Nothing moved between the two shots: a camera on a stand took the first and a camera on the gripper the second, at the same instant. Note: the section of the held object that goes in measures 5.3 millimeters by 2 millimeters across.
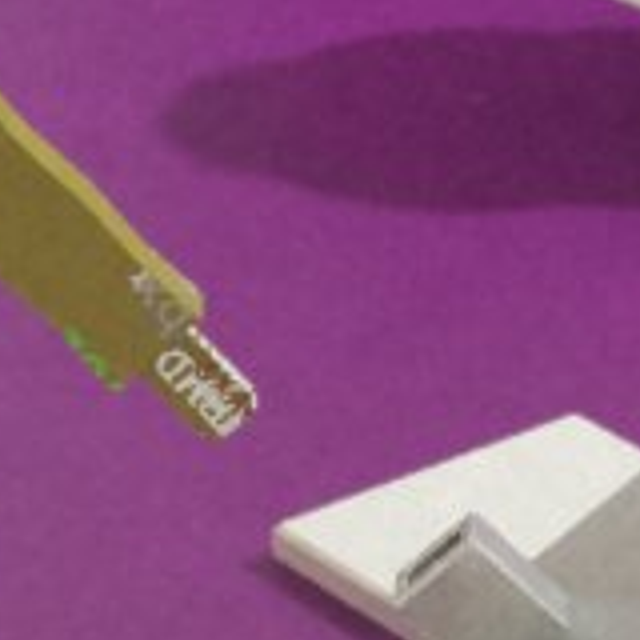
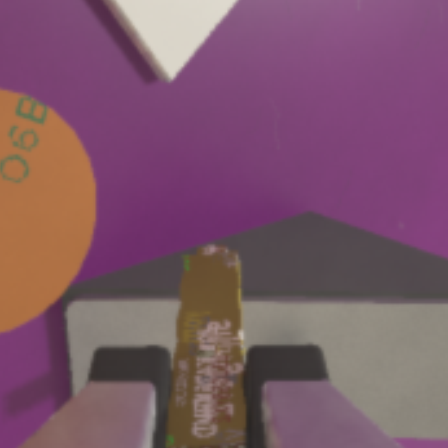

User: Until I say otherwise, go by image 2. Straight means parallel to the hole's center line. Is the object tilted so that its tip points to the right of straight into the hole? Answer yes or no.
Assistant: no
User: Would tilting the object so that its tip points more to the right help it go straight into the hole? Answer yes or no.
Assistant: yes
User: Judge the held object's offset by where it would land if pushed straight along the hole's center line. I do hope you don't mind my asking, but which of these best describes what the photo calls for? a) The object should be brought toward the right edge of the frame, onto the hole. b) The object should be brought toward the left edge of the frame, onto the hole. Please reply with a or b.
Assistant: a
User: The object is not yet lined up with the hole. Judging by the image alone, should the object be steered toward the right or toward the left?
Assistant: Toward the right
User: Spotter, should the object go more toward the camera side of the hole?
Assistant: No
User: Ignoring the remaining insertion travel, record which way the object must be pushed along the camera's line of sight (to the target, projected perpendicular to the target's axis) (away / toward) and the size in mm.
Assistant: Away, 31.3 mm
